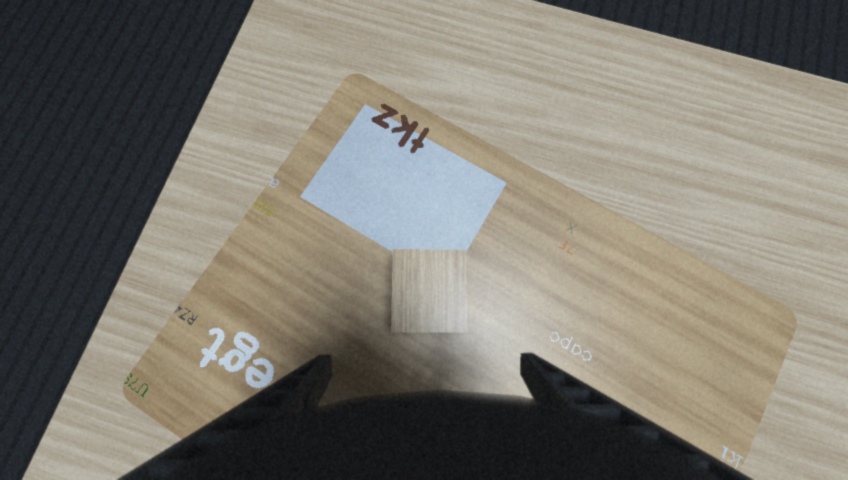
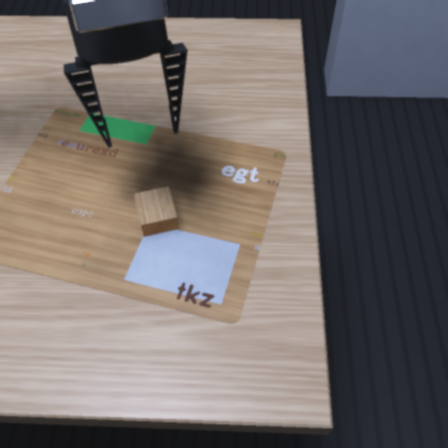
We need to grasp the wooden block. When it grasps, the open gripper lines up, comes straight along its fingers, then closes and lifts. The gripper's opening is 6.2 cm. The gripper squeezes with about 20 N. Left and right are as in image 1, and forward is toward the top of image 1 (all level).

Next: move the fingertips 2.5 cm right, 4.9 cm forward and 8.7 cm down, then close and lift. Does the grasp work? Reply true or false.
false
